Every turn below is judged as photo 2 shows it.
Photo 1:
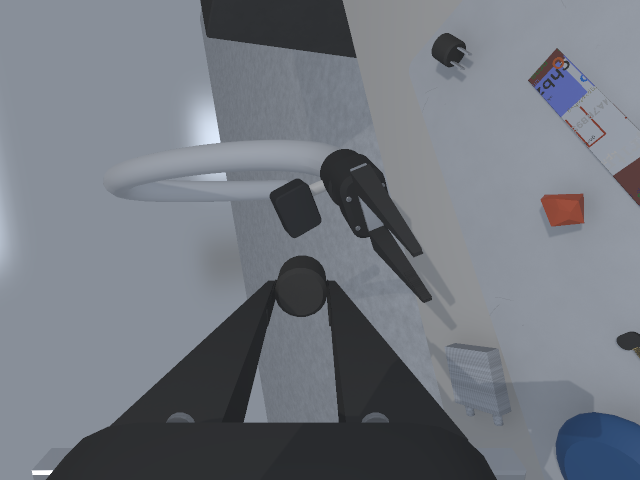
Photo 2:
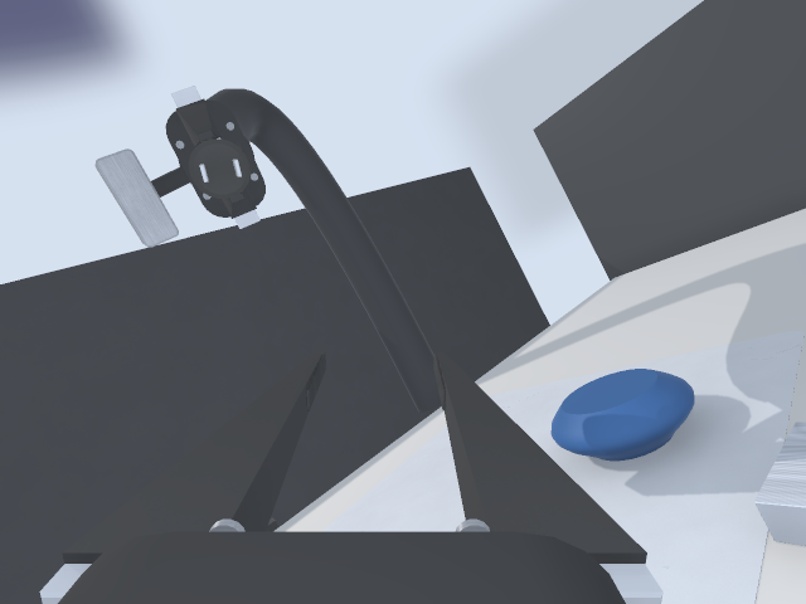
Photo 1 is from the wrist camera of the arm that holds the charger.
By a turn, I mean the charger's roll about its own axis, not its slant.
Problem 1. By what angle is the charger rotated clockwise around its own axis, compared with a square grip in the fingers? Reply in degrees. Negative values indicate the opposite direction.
+12.0
